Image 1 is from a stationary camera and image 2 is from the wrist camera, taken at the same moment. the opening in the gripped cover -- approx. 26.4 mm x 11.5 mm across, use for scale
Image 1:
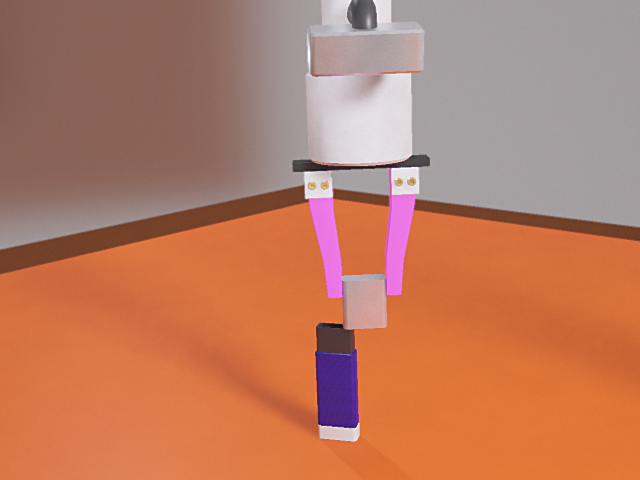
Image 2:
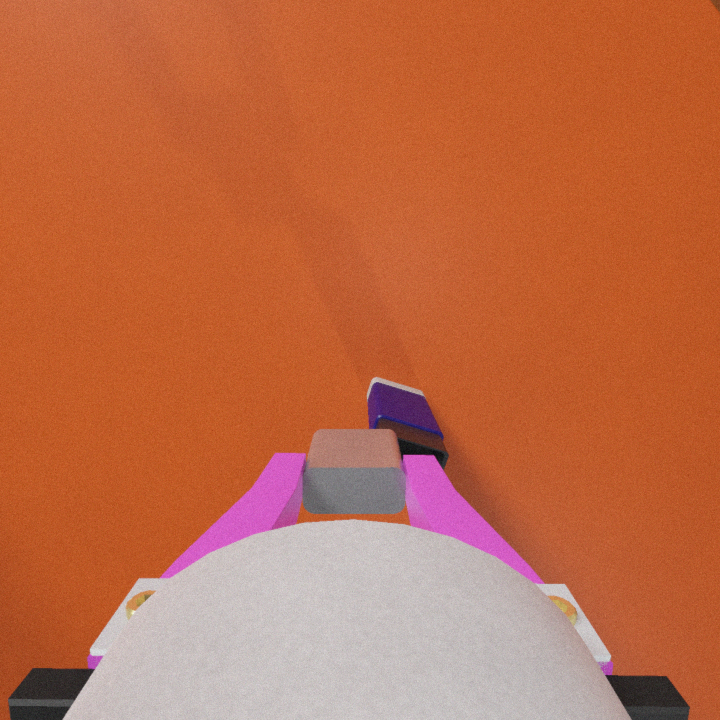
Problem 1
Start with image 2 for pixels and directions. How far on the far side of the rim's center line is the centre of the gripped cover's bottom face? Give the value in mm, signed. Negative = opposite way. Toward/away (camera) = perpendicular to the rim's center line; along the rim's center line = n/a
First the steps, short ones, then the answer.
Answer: Image 2: leading end at (355, 448), rim at (411, 455)
Image 1: leading end at (364, 325), rim at (335, 325)
Let g be the gap along the axis, d the offset away from image 2's camera, and s the offset to the right in image 2
s ≈ -19.0 mm
In image 2 it looks -7.3 mm out along the axis: 0.38 g + 0.92 d + 0.13 s = -7.3
In image 1 it looks -0.5 mm out along the axis: 0.94 g + 0.33 d - 0.06 s = -0.5
Solving: g = 0.1 mm, d = -5.3 mm
Answer: -5.3
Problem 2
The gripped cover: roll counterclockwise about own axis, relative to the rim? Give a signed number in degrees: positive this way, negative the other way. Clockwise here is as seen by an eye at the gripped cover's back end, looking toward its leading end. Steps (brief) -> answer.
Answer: Across its leading end, its midline runs from (312, 448) to (397, 448)
Matched to the rim, that would run from (314, 436) to (394, 459)
So it's rolled about 17° counterclockwise
Answer: 17
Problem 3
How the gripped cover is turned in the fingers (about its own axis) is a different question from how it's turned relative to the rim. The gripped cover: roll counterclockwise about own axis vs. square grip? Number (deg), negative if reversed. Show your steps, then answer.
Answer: Across its leading end, its midline runs from (312, 448) to (397, 448)
Square in the fingers, that would run from (312, 447) to (397, 448)
So it's rolled about 1° counterclockwise
Answer: 1
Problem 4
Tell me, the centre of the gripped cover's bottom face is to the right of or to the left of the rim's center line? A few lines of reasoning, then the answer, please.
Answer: Leading end at (355, 448), rim at (411, 455)
Gap along the axis ≈ 0.2 mm
Pushed straight on, it lands at (355, 448)
Its miss has a component of 55.1 px left
Scale that way ≈ 2.89 px/mm
Offset = 55.1 / 2.89 = 19.1 mm
Answer: left
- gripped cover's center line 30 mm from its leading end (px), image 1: (363, 282)
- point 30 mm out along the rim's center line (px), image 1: (333, 282)
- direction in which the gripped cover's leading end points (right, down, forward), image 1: [0.04, 0.97, 0.23]
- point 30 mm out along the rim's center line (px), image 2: (422, 494)
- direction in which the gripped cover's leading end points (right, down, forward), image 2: [0.00, -0.19, 0.98]
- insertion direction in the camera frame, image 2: [0.00, -0.19, 0.98]
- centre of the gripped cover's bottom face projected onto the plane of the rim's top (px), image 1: (364, 325)
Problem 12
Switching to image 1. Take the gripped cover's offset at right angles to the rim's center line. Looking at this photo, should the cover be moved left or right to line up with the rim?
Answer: It should be moved left.
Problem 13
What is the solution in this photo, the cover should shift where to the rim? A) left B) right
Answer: A
